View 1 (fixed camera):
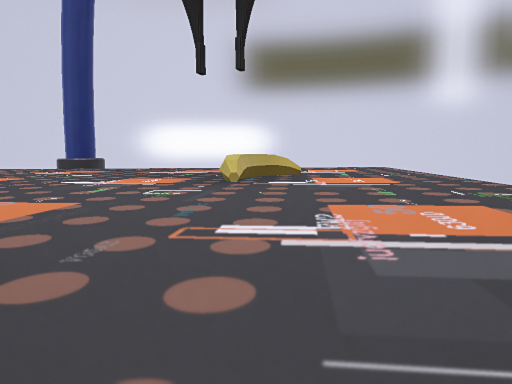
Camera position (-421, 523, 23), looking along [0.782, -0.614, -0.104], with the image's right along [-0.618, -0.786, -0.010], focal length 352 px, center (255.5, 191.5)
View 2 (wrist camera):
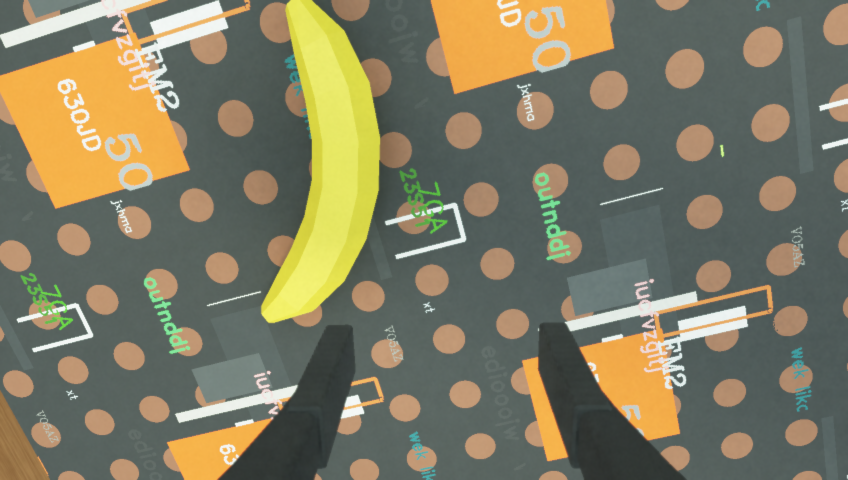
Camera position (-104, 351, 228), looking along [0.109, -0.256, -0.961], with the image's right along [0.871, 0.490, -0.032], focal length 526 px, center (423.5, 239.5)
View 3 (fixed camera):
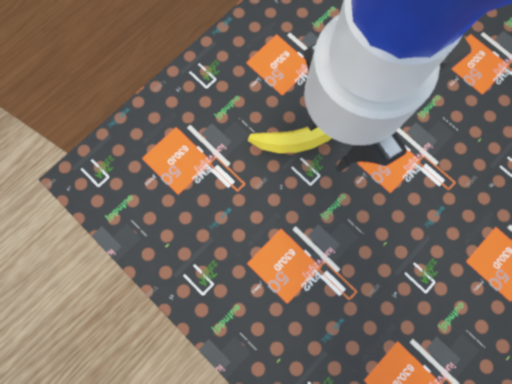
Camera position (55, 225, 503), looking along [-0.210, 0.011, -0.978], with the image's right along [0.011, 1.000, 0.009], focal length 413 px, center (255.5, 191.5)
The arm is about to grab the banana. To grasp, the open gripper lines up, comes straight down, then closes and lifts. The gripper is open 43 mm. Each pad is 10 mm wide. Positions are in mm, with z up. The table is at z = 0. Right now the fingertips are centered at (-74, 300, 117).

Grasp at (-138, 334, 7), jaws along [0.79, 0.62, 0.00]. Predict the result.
It's held firmly, and lifts cleanly.
